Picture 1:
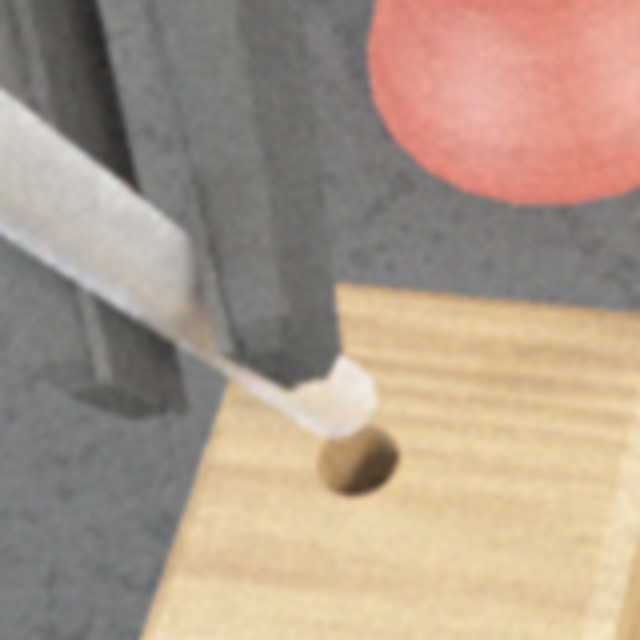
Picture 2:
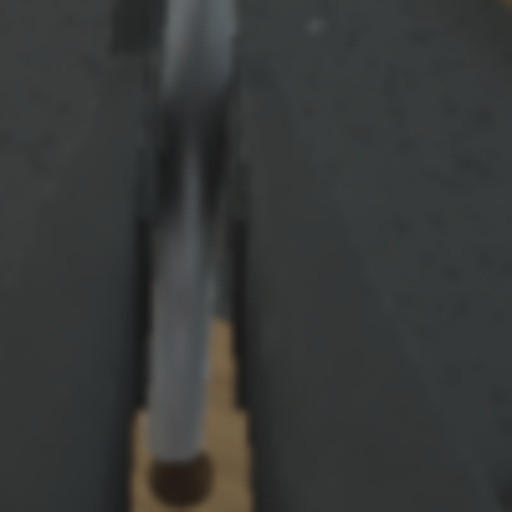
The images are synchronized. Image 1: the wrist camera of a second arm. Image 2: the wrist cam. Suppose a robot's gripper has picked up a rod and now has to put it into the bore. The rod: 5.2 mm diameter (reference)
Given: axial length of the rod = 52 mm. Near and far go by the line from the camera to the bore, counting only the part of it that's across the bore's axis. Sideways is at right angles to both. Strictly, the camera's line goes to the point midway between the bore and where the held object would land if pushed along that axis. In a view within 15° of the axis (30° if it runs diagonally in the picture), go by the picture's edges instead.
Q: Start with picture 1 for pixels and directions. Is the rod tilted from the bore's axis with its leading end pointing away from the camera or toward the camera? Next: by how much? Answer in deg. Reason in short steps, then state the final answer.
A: Leading end at [337, 400]
30 mm back along its center line: [151, 269]
If it were straight, that would be at [163, 110]
The difference has a component of 116.1 px toward the camera
At about 14.49 px/mm, that's 116.1 / 14.49 = 8.0 mm
Its tail end leans asin(8.0 / 30) = 15° that way, so its leading end points away from the camera
Answer: 15° away
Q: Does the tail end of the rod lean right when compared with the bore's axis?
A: no
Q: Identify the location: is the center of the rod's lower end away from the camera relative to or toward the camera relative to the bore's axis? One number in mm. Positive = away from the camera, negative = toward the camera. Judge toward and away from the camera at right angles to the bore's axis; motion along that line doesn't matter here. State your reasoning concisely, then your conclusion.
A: Picture 1: leading end at [337, 400], bore at [358, 460]
Picture 2: leading end at [173, 439], bore at [181, 475]
Let g be the gap along the axis, d the offset away from picture 1's camera, and s the offset to the right in picture 1
s ≈ 1.0 mm
In picture 1 it looks 4.2 mm out along the axis: 0.57 g + 0.82 d = 4.2
In picture 2 it looks 2.6 mm out along the axis: 0.55 g - 0.79 d - 0.28 s = 2.6
Solving: g = 6.3 mm, d = 0.7 mm
Answer: 0.7
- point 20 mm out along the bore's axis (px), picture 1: [259, 300]
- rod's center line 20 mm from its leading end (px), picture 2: [187, 216]
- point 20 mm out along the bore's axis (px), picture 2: [180, 316]
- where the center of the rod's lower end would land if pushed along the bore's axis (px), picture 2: [173, 487]
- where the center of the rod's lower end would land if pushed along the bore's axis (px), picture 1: [365, 446]
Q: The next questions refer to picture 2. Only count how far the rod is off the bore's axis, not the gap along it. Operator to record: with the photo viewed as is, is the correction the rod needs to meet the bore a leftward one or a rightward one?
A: Rightward
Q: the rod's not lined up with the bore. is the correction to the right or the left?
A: to the right
